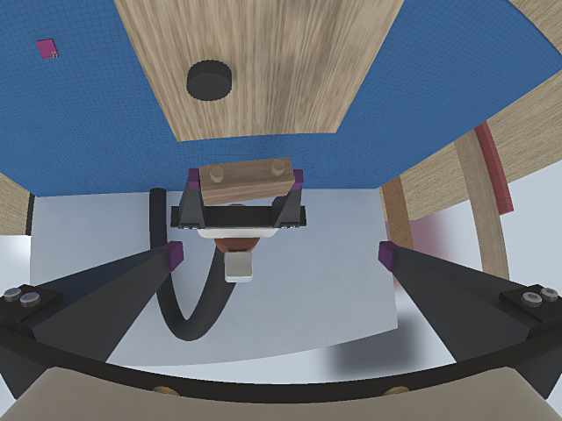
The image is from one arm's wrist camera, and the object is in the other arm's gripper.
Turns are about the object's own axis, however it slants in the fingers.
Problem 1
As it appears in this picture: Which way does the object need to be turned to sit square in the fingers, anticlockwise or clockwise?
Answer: clockwise
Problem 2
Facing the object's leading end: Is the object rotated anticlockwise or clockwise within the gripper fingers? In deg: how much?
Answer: anticlockwise, 8°
